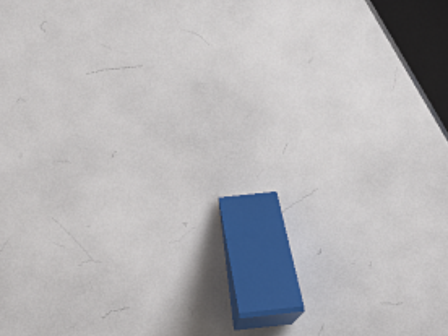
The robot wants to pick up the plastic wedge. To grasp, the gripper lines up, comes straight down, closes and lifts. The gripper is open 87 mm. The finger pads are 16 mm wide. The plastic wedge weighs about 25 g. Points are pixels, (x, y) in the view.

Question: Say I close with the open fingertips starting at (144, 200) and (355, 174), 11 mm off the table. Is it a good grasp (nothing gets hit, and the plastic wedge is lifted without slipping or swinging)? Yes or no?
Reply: No
